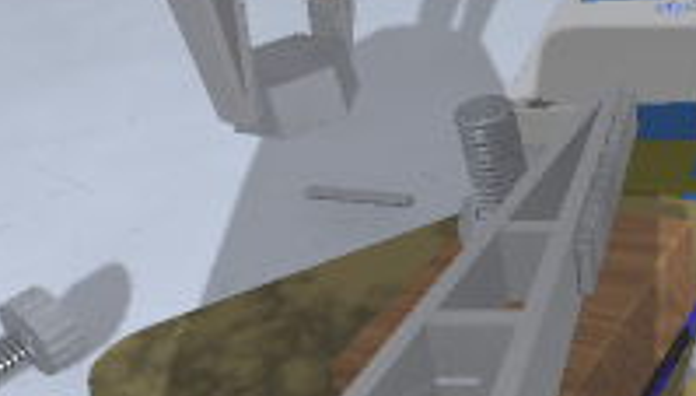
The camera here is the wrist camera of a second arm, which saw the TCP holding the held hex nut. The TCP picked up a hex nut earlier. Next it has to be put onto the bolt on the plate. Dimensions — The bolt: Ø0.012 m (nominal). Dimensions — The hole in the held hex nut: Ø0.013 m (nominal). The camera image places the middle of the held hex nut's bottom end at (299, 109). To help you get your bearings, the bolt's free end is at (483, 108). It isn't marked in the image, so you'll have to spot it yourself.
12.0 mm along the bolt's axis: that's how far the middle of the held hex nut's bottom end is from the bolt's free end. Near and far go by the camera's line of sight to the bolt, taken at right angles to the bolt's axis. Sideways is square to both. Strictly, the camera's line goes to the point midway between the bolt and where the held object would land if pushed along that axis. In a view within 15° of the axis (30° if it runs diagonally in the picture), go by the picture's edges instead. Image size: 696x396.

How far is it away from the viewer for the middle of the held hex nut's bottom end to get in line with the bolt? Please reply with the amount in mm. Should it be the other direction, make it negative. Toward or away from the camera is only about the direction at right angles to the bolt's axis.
5.1

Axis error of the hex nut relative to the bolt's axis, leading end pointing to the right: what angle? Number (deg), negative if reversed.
0

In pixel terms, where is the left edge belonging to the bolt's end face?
(454, 115)

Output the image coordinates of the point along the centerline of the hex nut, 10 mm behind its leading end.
(283, 60)

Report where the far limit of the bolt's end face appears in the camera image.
(478, 95)

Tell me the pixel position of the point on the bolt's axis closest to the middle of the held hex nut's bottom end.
(470, 54)

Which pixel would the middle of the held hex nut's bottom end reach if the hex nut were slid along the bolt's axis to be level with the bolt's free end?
(318, 165)

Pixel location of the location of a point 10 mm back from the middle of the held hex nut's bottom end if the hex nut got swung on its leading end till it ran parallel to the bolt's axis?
(283, 60)
